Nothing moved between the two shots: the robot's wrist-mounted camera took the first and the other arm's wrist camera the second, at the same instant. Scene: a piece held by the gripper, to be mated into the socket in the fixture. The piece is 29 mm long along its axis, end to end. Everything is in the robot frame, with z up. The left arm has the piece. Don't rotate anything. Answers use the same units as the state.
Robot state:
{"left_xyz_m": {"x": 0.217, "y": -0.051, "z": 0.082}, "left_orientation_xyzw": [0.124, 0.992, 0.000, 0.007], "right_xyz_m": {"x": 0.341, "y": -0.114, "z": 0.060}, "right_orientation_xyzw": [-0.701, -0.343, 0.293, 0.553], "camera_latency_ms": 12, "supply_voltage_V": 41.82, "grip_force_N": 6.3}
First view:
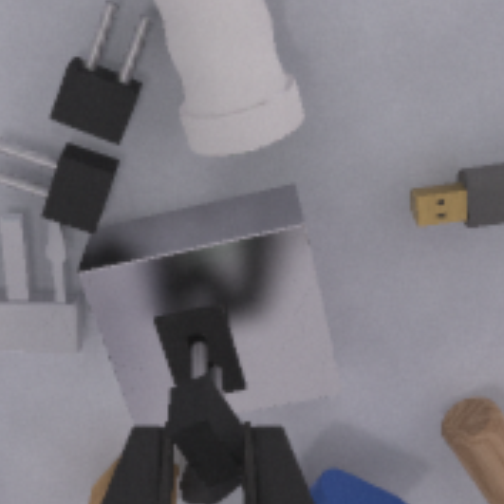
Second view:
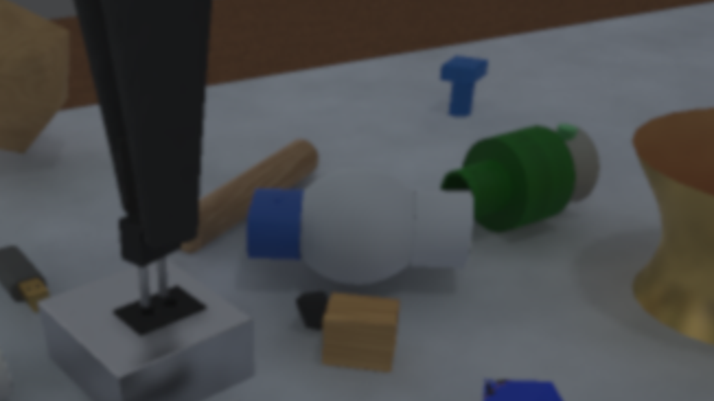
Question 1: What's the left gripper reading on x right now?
0.217
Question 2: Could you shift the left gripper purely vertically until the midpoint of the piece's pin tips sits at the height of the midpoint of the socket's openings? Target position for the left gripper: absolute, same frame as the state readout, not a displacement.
{"x": 0.217, "y": -0.051, "z": 0.080}
